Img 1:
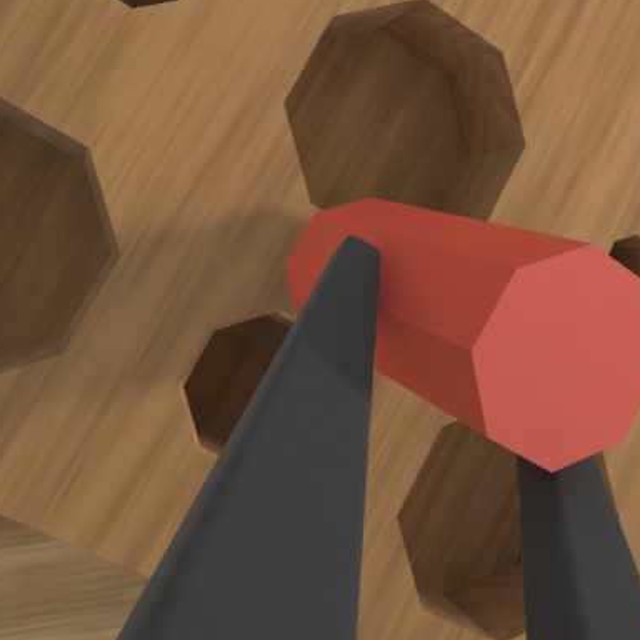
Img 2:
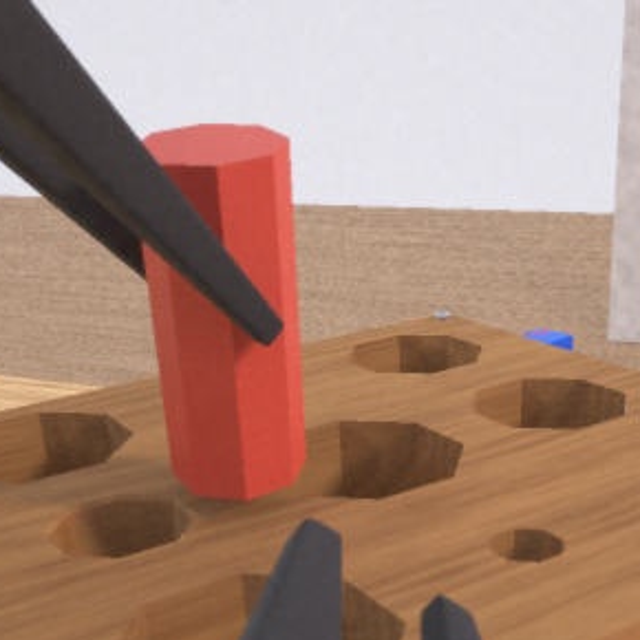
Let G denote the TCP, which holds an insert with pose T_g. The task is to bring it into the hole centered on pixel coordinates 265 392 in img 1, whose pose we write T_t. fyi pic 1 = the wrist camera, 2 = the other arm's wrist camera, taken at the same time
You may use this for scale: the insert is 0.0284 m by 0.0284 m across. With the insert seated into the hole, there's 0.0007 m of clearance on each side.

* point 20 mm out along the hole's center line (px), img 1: (289, 408)
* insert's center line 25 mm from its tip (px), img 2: (230, 366)
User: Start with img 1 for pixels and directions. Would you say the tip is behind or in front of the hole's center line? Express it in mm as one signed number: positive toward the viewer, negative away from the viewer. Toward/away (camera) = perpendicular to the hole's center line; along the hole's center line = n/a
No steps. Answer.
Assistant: -8
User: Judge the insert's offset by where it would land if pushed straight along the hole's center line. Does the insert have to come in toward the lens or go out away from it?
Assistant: in
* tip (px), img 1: (358, 273)
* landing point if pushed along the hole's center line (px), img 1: (347, 272)
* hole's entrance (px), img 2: (120, 524)
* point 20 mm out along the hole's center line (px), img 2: (107, 439)
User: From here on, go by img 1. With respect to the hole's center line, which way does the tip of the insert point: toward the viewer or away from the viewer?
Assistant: toward
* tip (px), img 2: (239, 464)
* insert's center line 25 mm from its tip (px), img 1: (413, 295)
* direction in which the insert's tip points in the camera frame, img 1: [-0.44, -0.13, 0.89]
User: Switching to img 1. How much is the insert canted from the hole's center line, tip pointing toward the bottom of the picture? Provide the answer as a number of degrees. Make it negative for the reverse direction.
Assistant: -5
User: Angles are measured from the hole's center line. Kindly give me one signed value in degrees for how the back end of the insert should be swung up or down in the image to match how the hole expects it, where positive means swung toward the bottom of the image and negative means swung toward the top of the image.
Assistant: -5°
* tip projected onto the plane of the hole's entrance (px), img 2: (242, 495)
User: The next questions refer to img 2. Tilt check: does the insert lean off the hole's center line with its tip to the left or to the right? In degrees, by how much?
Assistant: 0°
